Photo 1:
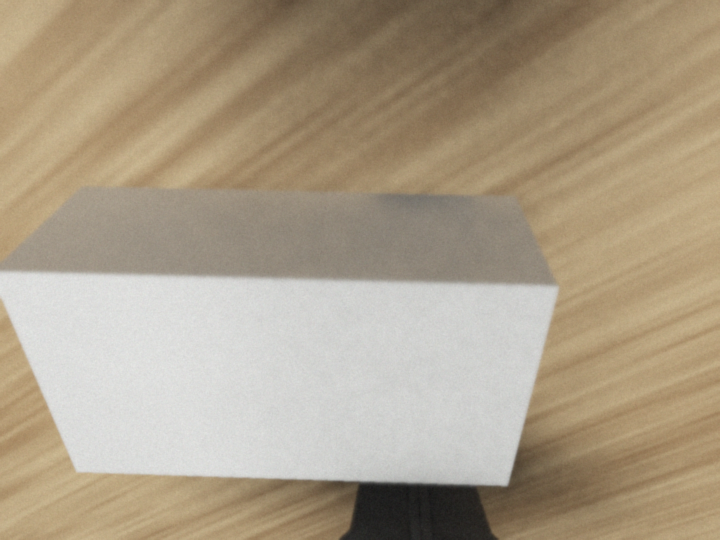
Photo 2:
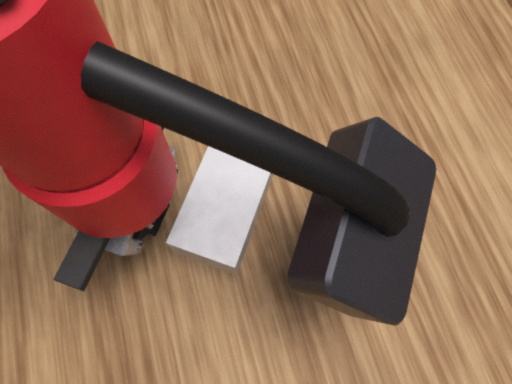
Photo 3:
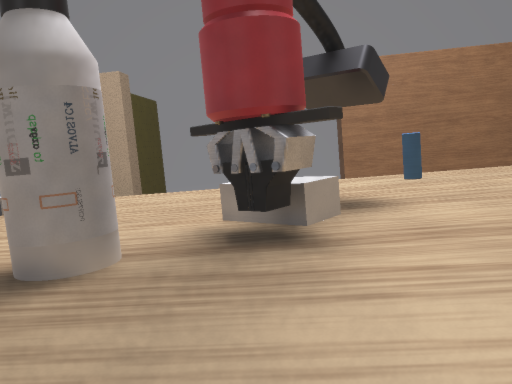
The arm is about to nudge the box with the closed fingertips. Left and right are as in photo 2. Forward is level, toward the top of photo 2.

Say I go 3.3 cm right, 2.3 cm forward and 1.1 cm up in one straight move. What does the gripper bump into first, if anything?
The box
